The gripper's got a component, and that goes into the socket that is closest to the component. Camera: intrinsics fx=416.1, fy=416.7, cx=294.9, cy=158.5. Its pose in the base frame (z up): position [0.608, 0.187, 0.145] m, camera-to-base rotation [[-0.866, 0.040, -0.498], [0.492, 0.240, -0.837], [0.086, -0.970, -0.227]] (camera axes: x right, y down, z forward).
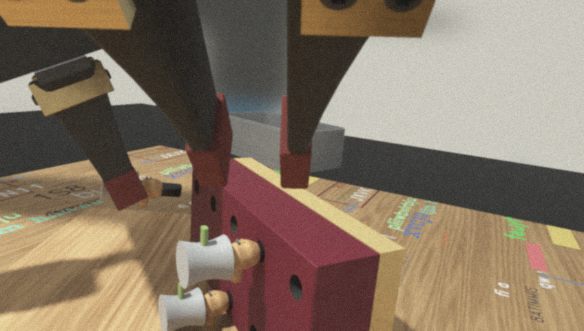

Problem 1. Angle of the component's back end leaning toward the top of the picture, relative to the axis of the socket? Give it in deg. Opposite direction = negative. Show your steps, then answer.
Tip at (180, 190)
30 mm back along its center line: (133, 186)
If it were straight, that would be at (133, 194)
The difference has a component of 7.5 px toward the top of the picture
At about 1.55 px/mm, that's 7.5 / 1.55 = 4.8 mm
Its back end leans asin(4.8 / 30) = 9° that way, so its tip points toward the bottom of the picture
Answer: 9

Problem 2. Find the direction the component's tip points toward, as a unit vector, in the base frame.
[-0.99, 0.09, -0.14]

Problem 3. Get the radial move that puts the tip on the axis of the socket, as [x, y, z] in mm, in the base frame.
[0.0, -0.1, 1.5]

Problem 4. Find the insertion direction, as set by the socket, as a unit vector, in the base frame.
[-1.00, 0.00, 0.00]
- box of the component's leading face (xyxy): [178, 184, 181, 197]
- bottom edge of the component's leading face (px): (179, 197)
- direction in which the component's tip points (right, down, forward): [0.88, 0.12, 0.45]
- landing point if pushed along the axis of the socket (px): (196, 189)
